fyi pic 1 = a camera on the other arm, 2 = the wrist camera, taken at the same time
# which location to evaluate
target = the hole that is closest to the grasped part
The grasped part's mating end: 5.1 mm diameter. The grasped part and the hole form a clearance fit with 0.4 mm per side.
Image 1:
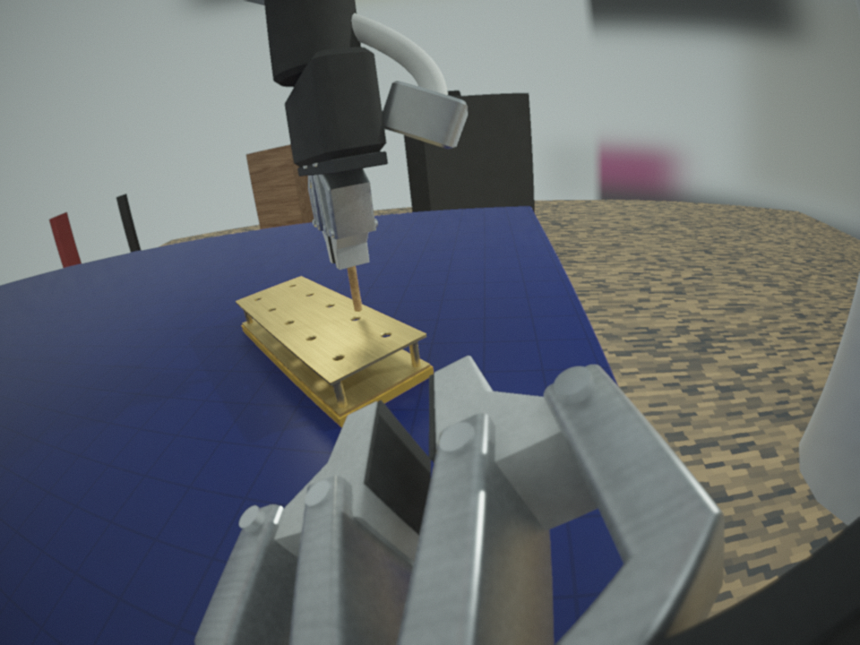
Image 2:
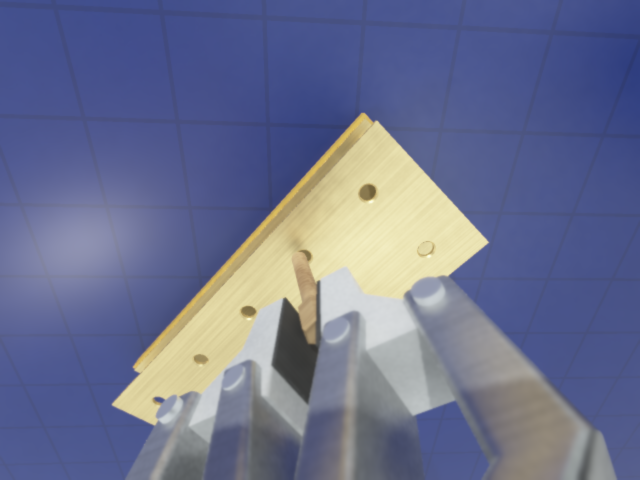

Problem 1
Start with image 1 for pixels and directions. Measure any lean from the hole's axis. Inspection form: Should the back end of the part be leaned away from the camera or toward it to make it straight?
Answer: The back end should be leaned 9° away from the camera.
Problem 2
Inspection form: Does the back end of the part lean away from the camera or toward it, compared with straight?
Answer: The back end leans 9° toward the camera.
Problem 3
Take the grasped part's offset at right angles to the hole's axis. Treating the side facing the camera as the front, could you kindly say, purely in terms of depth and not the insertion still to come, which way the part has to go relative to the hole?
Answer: Toward the front
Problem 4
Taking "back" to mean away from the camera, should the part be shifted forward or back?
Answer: forward
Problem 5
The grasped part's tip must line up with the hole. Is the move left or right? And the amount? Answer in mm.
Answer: Left, 2.8 mm
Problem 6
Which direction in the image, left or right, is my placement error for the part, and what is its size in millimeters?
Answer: Right, 2.8 mm
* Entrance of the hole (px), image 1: [355, 318]
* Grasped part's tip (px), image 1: [358, 309]
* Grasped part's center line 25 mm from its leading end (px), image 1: [352, 273]
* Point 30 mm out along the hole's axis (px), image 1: [346, 273]
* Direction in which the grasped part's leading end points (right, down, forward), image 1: [0.04, 0.81, 0.58]
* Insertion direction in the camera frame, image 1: [0.10, 0.89, 0.45]
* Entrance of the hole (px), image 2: [303, 257]
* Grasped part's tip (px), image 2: [298, 258]
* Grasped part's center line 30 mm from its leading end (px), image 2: [313, 305]
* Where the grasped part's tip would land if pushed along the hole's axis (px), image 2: [299, 251]
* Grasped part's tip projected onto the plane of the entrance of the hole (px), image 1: [359, 317]
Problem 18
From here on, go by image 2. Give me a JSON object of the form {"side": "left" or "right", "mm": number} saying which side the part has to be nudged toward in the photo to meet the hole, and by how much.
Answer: {"side": "right", "mm": 1.7}
